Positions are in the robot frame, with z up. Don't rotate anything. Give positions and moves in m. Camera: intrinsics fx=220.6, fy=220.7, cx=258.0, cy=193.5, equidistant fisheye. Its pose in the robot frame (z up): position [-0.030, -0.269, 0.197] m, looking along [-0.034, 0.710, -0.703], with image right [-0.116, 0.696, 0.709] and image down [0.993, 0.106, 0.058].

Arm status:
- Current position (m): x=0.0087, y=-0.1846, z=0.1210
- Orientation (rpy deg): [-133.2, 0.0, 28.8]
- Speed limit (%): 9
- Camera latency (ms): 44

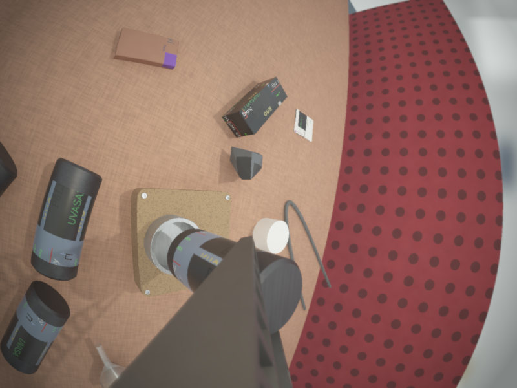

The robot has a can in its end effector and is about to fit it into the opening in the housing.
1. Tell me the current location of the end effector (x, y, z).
x=0.0087, y=-0.1846, z=0.1210

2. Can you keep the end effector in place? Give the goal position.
x=0.0087, y=-0.1846, z=0.1210

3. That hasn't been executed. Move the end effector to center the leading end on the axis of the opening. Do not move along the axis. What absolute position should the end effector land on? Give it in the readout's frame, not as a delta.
x=0.0087, y=-0.1846, z=0.1210

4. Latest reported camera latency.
44 ms
